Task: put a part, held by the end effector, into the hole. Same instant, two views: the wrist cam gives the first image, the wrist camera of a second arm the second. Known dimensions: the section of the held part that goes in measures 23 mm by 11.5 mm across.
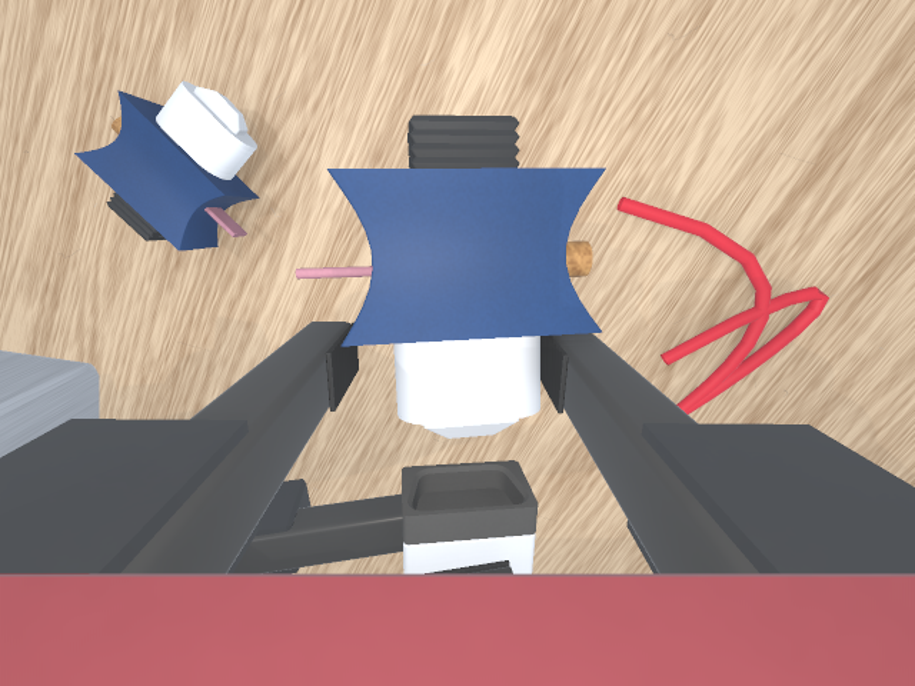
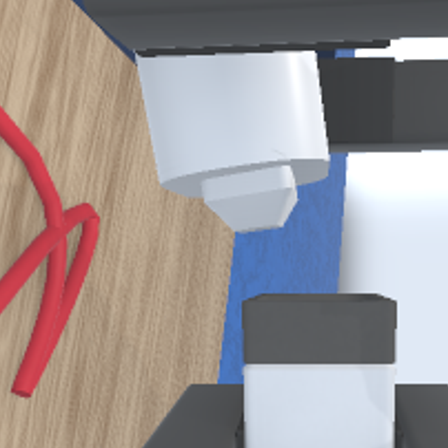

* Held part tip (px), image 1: [469, 432]
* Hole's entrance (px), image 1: [466, 485]
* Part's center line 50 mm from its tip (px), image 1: [463, 226]
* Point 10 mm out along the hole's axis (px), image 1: [467, 448]
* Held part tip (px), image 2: [259, 229]
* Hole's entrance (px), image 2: [319, 296]
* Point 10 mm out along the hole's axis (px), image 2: [319, 223]
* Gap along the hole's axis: 9 mm
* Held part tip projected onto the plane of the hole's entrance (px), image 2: [260, 296]
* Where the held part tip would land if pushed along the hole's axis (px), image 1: [468, 464]
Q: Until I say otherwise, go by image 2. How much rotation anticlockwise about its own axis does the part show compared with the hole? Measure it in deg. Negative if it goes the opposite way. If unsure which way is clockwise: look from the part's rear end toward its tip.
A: 0
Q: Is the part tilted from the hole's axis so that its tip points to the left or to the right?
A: Right
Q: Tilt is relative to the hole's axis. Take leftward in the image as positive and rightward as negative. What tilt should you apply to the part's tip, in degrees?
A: 8°
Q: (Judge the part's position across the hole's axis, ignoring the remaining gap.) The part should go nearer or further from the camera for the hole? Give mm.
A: Nearer, 2 mm.
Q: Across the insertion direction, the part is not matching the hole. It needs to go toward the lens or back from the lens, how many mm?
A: Toward the lens, 2 mm.
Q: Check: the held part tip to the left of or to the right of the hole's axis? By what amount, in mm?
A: Left, 8 mm
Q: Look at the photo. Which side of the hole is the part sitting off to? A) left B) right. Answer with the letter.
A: A
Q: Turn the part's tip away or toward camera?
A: toward
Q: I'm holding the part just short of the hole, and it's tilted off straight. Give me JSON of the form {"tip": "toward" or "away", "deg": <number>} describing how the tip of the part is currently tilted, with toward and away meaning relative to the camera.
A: {"tip": "away", "deg": 2}
